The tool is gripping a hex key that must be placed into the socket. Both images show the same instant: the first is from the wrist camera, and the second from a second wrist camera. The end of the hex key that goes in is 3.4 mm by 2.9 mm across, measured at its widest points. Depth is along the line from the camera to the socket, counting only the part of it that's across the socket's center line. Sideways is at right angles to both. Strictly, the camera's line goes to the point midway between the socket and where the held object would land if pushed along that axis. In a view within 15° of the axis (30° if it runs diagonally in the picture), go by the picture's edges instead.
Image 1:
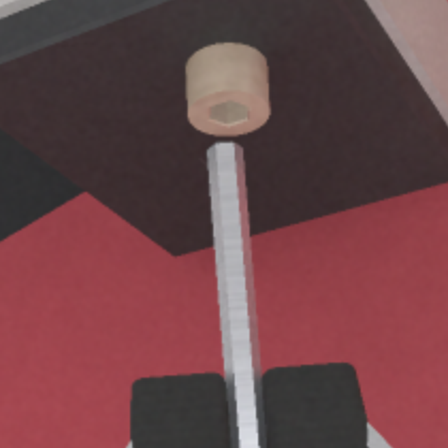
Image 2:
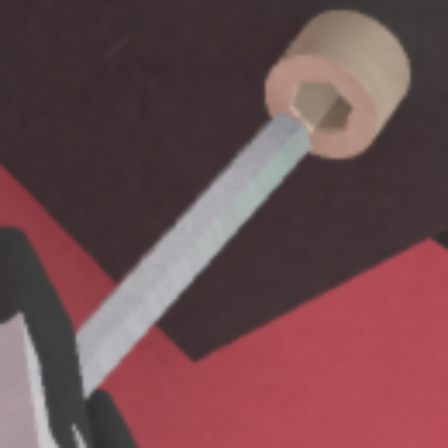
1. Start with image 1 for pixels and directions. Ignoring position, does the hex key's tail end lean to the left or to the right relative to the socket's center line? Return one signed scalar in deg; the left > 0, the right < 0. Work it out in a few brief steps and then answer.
Tip at [224, 146]
20 mm back along its center line: [241, 352]
If it were straight, that would be at [234, 343]
The difference has a component of 6.4 px to the right
At about 10.88 px/mm, that's 6.4 / 10.88 = 0.6 mm
Its tail end leans asin(0.6 / 20) = 2° that way, so its tip points to the left
So: -2
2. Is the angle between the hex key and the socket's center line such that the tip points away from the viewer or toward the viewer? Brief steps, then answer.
If it were straight, the hex key would be seen about 60° from end-on
It's seen about 69° from end-on
Its tail end leans 69 - 60 = 9° away from the viewer, so its tip points toward the viewer
So: Toward
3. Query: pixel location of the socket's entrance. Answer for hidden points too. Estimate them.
[228, 114]
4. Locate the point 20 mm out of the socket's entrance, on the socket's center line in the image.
[238, 307]
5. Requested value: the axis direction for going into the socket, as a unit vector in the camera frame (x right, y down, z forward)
[-0.05, -0.96, 0.27]
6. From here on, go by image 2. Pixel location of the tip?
[291, 131]
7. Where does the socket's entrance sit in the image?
[320, 107]
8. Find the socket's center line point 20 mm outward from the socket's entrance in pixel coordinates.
[174, 306]
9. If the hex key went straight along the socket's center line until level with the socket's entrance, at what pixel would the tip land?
[314, 100]
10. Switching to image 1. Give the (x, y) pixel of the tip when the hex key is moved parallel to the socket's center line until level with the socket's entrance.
[223, 115]
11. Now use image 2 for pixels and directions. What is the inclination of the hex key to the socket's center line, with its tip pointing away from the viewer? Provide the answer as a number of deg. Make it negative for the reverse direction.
-8
